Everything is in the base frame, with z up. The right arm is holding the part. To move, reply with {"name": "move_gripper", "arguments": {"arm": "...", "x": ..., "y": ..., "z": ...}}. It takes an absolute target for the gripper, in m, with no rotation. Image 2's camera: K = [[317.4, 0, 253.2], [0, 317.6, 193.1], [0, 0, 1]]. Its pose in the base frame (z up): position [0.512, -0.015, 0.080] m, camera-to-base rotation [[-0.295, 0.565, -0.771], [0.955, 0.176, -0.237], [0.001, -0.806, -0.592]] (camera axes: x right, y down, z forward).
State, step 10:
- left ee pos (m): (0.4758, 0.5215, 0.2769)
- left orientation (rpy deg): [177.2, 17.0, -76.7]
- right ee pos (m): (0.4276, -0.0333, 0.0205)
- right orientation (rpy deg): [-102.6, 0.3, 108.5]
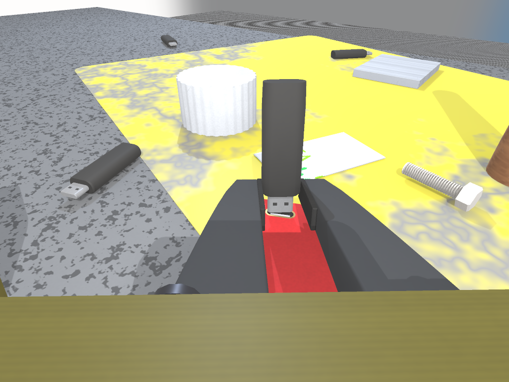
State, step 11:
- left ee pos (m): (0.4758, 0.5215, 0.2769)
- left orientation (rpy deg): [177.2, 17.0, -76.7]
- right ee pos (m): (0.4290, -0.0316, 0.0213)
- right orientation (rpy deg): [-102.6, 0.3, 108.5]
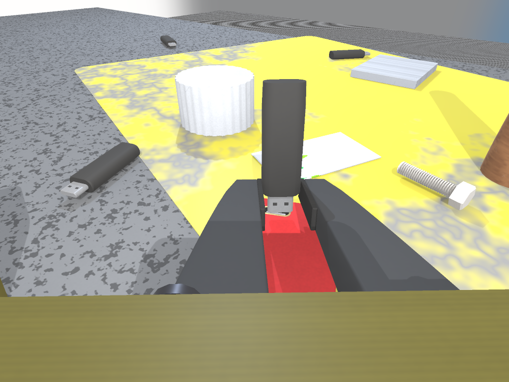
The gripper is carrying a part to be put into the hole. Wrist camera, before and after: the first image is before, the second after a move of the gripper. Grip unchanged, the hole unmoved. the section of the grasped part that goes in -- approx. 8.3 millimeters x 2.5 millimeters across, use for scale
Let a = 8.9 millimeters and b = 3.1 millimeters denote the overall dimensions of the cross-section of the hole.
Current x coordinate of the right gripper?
0.4290

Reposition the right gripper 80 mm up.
{"name": "move_gripper", "arguments": {"arm": "right", "x": 0.4290, "y": -0.0316, "z": 0.1013}}

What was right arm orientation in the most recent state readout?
[-102.6, 0.3, 108.5]
